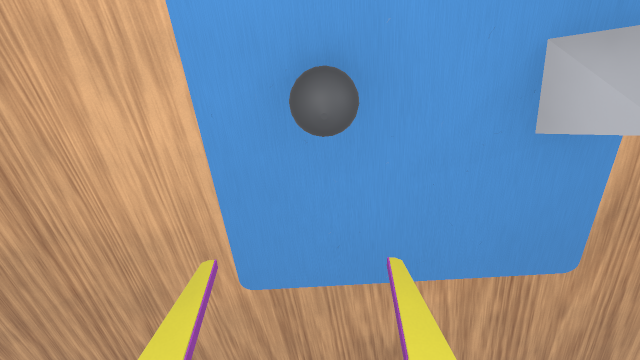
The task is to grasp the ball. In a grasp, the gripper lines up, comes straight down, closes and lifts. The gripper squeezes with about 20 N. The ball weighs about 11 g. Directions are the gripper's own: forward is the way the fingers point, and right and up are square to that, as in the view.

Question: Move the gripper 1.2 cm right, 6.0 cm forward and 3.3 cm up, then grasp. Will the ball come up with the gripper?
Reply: No

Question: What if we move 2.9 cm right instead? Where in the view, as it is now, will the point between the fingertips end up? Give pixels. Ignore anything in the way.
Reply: (379, 261)

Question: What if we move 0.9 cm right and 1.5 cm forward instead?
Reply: (324, 235)

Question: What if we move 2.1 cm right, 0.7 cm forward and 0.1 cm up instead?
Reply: (356, 246)

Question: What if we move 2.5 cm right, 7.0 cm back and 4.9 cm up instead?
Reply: (417, 338)

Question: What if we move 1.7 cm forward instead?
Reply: (303, 232)

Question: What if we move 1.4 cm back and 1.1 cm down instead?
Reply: (301, 312)

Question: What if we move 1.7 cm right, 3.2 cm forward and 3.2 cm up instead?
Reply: (343, 147)
